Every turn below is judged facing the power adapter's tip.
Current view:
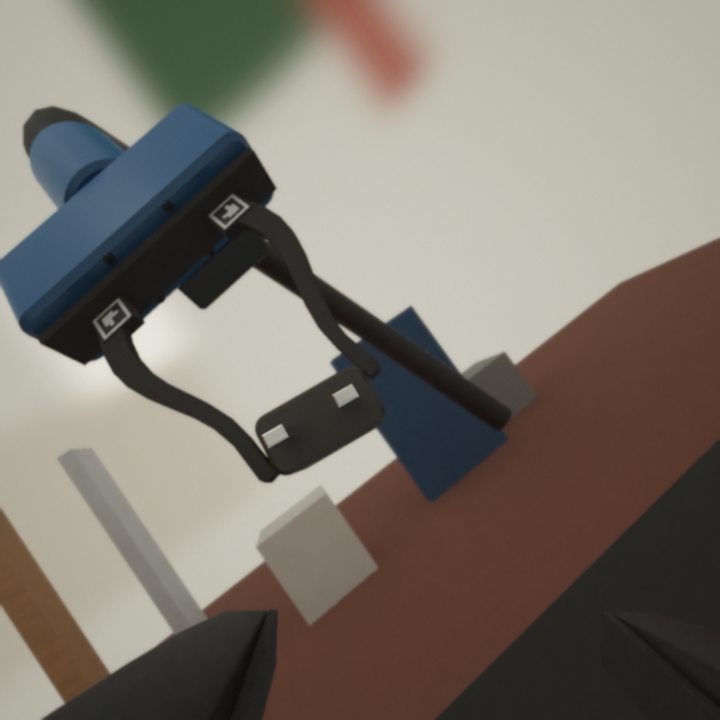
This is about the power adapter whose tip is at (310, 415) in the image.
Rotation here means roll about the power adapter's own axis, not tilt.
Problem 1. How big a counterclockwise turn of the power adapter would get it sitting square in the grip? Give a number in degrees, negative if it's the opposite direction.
16

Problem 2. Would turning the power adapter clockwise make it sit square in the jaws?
No
